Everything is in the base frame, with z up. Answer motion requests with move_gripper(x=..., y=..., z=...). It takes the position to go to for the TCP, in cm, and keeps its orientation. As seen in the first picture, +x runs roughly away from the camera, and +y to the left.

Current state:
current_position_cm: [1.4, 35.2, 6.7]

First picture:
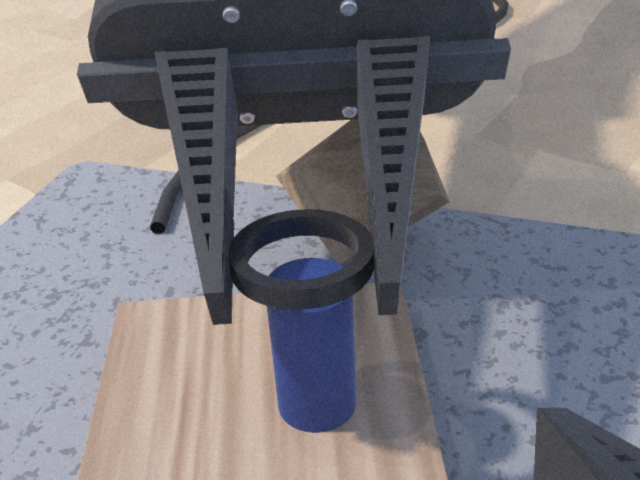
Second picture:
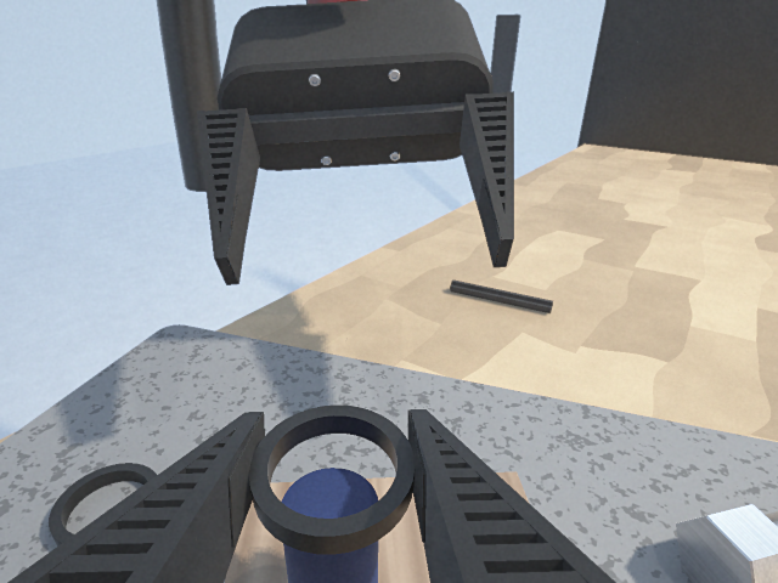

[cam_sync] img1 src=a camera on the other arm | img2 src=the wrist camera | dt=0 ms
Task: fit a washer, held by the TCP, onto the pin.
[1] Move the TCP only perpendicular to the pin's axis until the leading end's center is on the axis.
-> move_gripper(x=1.5, y=35.1, z=6.7)
